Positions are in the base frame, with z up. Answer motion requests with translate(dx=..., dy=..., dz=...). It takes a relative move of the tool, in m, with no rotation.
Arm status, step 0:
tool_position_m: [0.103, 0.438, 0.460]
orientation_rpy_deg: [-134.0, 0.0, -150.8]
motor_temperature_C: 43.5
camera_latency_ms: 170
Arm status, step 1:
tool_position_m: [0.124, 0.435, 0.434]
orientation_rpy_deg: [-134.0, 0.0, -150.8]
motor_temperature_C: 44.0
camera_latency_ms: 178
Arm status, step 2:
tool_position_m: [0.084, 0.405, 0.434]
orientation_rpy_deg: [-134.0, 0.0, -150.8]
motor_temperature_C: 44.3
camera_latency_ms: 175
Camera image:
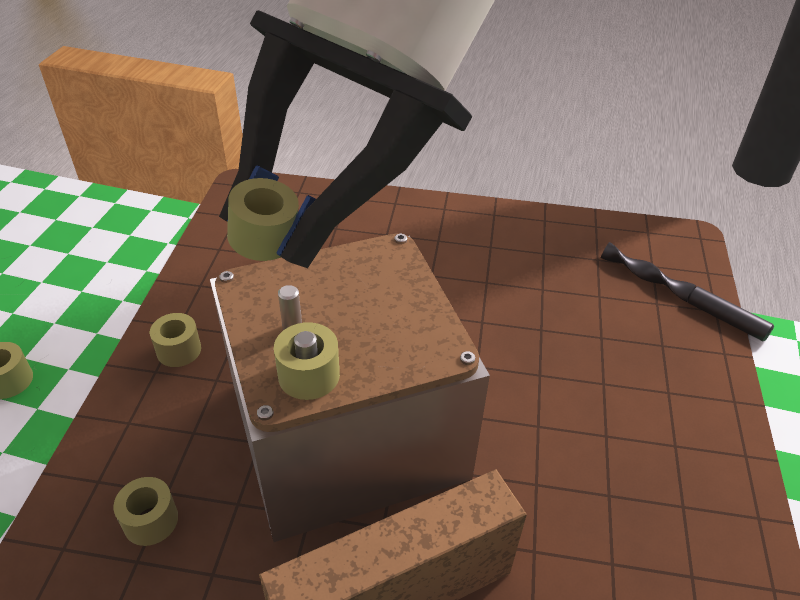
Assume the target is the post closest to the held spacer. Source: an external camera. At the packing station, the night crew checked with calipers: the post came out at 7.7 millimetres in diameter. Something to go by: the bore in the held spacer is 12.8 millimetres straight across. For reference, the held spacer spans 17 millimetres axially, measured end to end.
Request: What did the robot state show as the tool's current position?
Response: [0.084, 0.405, 0.434]
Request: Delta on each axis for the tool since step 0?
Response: [-0.019, -0.033, -0.026]
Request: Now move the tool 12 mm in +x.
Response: translate(dx=0.012, dy=0.000, dz=0.000)
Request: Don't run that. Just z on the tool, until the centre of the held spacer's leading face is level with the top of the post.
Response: translate(dx=0.000, dy=0.000, dz=-0.027)
